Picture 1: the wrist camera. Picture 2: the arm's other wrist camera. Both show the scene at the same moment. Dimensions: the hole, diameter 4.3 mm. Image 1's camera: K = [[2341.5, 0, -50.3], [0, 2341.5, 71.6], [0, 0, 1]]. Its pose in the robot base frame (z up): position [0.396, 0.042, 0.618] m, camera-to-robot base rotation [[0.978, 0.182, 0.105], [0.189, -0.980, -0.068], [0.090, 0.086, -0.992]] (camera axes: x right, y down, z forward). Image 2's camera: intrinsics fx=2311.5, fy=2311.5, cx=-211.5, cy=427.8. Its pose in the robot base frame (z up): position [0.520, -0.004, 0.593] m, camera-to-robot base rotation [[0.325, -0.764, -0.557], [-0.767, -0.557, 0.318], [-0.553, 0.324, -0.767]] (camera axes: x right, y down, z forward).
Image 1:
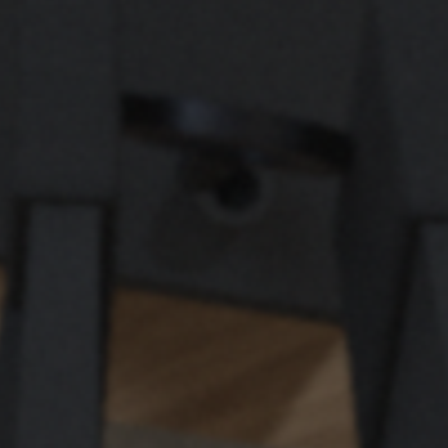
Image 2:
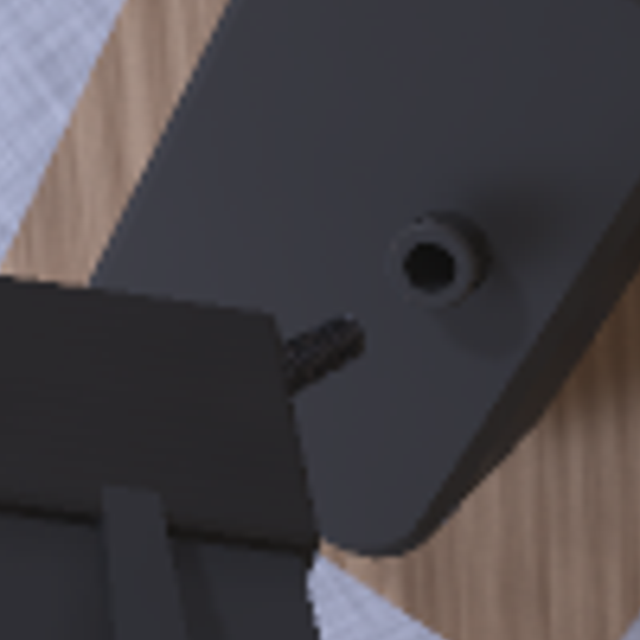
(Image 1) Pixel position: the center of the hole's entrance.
[236, 189]
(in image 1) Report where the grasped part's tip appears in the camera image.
[197, 170]
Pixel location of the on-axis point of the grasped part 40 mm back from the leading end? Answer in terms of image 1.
[240, 126]
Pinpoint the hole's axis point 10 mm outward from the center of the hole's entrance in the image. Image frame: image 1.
[262, 205]
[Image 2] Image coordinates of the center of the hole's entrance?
[429, 267]
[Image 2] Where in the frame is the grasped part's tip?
[345, 338]
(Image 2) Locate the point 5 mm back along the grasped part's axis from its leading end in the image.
[308, 358]
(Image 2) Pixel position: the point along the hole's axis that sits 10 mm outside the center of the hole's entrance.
[385, 303]
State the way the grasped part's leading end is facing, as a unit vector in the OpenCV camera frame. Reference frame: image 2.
[0.72, -0.34, 0.60]
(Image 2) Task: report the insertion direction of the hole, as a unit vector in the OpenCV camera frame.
[0.55, -0.32, 0.77]
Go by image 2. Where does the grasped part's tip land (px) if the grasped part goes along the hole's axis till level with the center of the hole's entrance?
[380, 310]
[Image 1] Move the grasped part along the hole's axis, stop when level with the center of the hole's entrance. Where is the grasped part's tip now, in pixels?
[180, 159]
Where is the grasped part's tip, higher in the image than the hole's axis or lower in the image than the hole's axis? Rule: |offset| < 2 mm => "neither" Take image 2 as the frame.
lower
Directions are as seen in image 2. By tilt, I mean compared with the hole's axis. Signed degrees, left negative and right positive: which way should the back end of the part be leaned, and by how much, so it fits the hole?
+13°
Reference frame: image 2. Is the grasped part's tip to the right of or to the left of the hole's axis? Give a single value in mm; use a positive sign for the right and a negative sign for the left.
-3.7
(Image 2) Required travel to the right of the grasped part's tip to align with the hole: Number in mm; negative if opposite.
3.7
